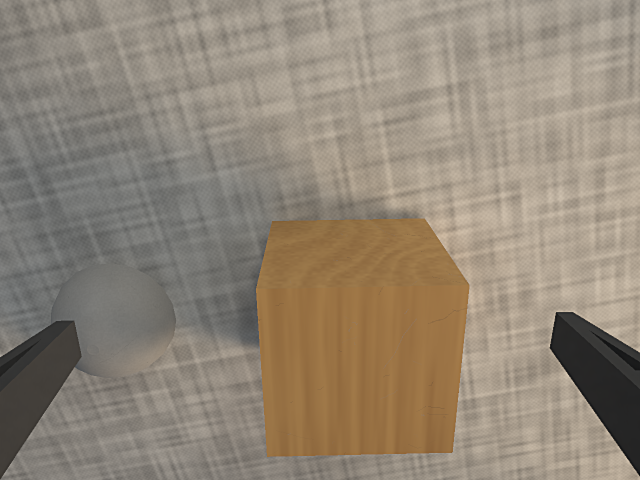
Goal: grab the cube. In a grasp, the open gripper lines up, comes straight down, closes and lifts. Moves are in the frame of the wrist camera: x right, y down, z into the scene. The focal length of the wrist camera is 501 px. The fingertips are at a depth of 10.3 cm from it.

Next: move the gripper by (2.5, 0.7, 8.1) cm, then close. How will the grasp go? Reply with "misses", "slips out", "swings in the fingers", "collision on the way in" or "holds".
holds
